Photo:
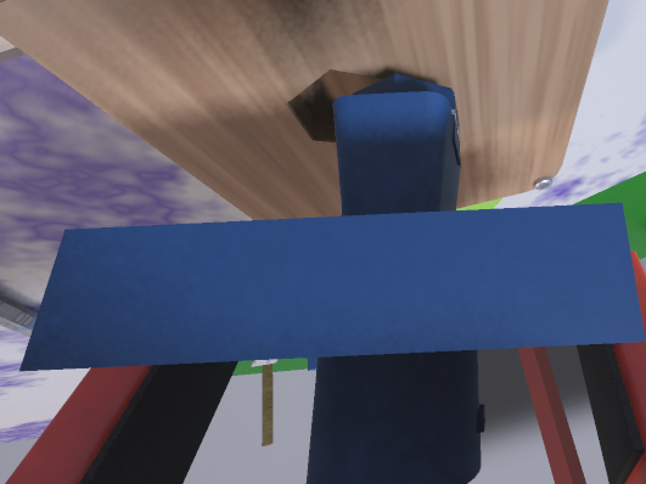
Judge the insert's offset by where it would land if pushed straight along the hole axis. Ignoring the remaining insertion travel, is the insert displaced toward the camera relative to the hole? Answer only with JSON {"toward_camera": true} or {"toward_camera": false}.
{"toward_camera": true}

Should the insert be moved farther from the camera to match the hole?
Yes

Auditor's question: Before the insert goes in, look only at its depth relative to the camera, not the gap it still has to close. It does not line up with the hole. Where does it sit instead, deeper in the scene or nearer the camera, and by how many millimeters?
Nearer the camera, 3 mm

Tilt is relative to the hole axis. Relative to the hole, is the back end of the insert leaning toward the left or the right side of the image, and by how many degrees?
Toward the left side, 11 degrees

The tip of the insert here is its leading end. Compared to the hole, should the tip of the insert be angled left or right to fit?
Left.

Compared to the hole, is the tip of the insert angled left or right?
Right.

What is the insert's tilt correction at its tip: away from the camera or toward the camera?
The tip needs 10° away from the camera.

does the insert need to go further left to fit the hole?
yes
